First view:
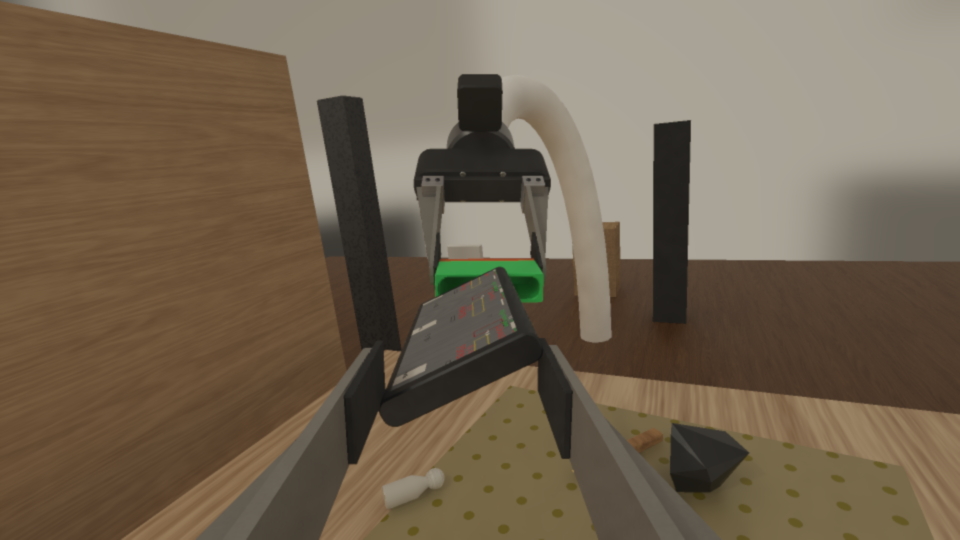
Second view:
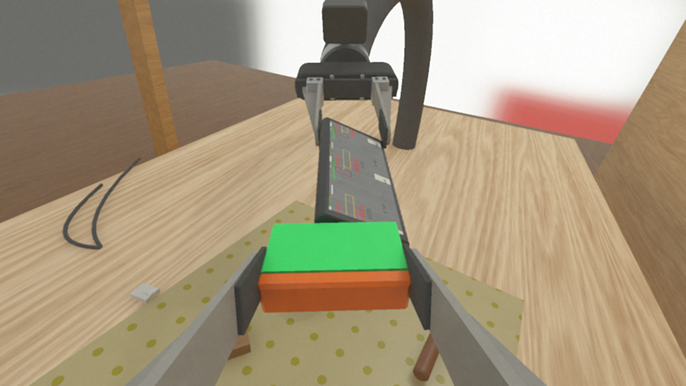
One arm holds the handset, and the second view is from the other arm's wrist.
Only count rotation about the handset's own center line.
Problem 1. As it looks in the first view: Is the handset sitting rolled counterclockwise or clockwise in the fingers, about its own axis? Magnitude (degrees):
Counterclockwise, 26°
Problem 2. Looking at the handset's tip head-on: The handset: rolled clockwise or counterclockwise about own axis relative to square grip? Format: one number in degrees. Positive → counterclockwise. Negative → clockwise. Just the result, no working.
-26
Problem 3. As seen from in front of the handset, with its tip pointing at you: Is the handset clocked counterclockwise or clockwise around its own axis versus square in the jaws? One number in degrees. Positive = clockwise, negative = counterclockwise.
+26
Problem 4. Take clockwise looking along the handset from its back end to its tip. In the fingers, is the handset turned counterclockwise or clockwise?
Counterclockwise
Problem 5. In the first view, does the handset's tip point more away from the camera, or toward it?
Away
